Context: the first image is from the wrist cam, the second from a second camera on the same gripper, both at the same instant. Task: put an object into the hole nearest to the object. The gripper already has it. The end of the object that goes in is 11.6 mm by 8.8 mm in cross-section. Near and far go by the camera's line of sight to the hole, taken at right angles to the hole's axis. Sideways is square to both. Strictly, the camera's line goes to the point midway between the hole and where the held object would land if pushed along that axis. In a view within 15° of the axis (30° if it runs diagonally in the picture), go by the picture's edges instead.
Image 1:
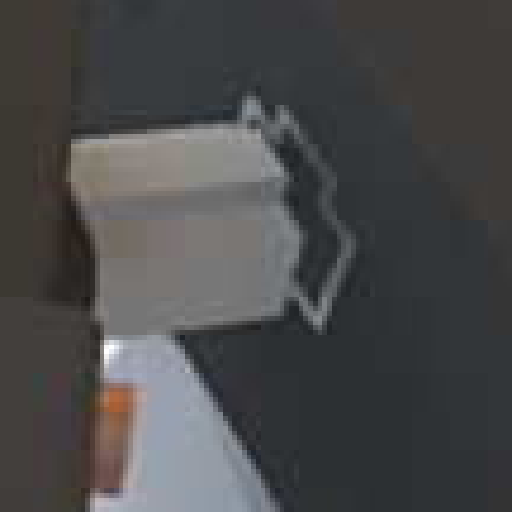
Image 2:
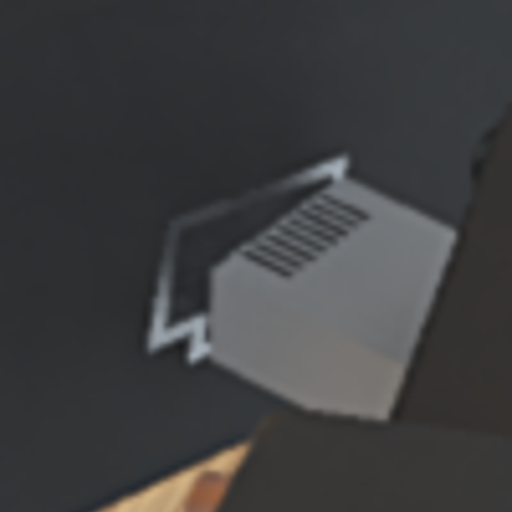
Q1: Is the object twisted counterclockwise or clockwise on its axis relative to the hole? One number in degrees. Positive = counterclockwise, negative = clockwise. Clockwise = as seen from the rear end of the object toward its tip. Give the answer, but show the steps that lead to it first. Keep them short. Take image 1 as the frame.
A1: Across its tip, its midline runs from (247, 267) to (272, 164)
Matched to the hole, that would run from (243, 261) to (276, 171)
So it's rolled about 8° counterclockwise
Answer: 8
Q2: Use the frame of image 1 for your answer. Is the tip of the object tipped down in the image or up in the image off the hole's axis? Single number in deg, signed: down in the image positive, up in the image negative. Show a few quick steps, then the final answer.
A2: Tip at (259, 216)
10 mm back along its center line: (121, 235)
If it were straight, that would be at (130, 253)
The difference has a component of 20.1 px up in the image
At about 15.87 px/mm, that's 20.1 / 15.87 = 1.3 mm
Its rear end leans asin(1.3 / 10) = 7° that way, so its tip points down in the image
Answer: 7
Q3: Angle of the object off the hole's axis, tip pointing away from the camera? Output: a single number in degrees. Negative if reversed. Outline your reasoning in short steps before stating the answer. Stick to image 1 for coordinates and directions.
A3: If it were straight, the object would be seen about 60° from end-on
It's seen about 65° from end-on
Its rear end leans 65 - 60 = 5° away from the camera, so its tip points towards the camera
Answer: -5
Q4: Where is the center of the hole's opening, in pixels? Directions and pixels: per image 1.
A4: (284, 211)
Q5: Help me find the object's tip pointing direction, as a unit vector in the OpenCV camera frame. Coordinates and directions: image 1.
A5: [0.90, -0.03, 0.44]
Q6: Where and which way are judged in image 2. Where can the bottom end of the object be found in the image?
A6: (273, 263)
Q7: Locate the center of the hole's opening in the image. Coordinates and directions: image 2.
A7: (250, 249)
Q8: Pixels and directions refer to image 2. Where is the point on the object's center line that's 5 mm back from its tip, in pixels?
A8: (341, 297)
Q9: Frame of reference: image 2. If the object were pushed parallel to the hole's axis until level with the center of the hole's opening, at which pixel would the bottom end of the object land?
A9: (251, 249)
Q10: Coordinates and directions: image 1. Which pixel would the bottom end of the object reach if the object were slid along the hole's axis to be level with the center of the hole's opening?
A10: (283, 210)
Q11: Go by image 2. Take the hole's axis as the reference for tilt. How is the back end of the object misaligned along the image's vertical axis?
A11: Tilted up
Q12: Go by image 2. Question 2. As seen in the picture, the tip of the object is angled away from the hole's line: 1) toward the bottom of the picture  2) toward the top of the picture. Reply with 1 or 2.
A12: 1
